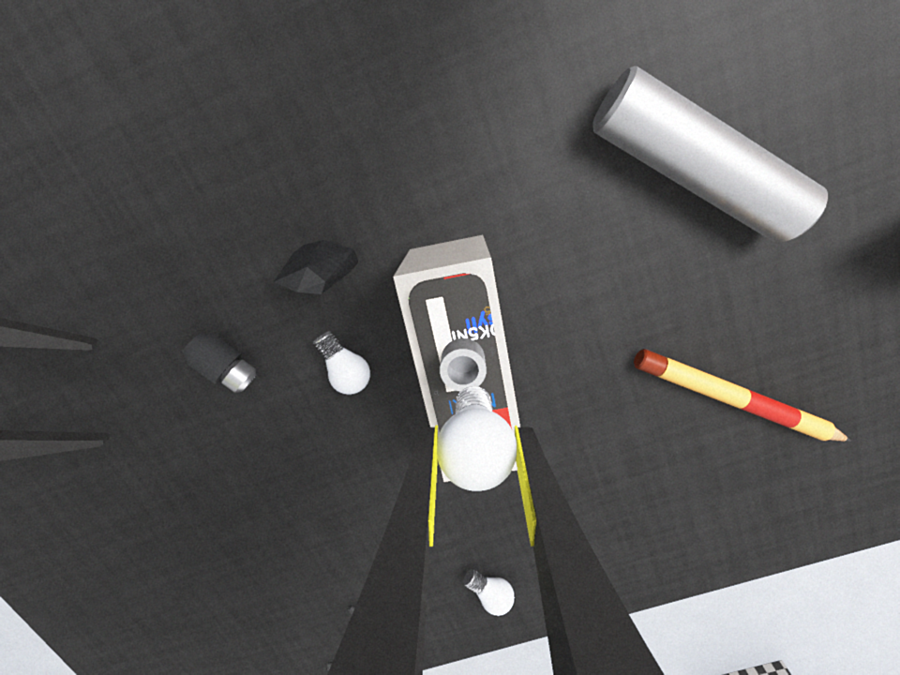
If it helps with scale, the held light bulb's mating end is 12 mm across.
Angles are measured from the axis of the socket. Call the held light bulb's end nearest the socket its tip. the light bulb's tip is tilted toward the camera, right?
yes
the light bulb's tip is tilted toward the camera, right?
yes
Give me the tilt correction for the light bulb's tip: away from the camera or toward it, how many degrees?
Away from the camera, 5°
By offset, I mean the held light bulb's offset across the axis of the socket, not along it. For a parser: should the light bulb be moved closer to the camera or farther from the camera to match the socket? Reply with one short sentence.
It should be moved farther from the camera.
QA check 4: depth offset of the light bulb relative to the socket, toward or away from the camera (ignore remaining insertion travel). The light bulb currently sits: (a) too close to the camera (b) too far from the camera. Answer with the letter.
a
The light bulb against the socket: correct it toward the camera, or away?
away
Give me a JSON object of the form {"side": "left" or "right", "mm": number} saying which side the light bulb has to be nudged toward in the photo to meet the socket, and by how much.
{"side": "left", "mm": 3.3}
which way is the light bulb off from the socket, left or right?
right
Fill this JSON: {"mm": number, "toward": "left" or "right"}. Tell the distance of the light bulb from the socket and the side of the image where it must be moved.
{"mm": 3.3, "toward": "left"}
